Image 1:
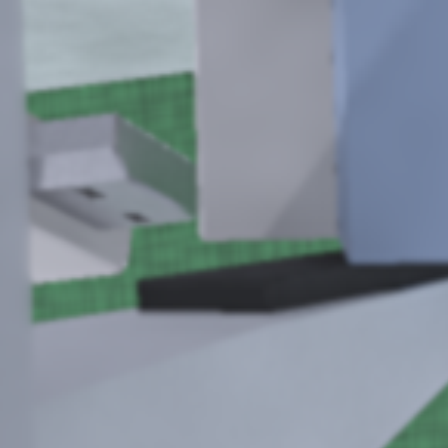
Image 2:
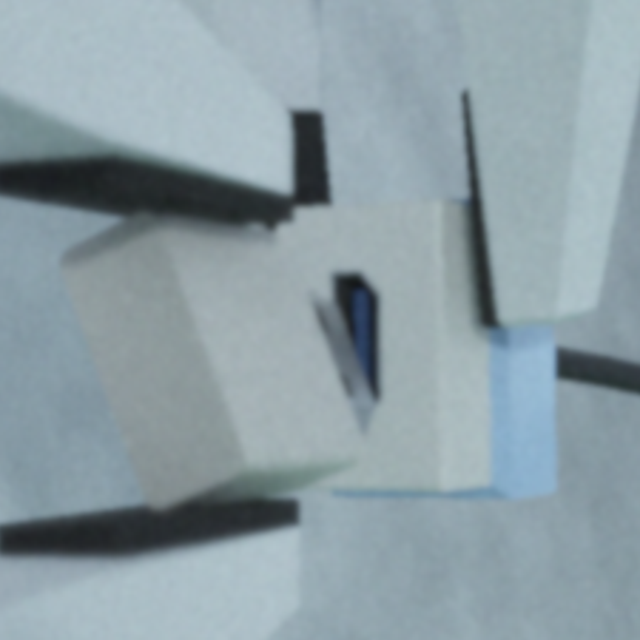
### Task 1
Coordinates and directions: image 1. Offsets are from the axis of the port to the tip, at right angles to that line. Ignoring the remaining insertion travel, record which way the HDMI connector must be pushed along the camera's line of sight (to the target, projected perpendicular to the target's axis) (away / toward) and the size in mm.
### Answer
Toward, 2 mm
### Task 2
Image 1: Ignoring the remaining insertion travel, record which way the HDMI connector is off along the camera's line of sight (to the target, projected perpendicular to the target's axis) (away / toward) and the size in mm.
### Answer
Away, 2 mm
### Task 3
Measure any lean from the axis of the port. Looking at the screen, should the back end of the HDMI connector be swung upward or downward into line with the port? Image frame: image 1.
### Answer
upward
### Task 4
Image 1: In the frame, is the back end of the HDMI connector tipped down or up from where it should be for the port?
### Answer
down
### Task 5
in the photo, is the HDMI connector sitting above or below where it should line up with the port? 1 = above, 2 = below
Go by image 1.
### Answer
2
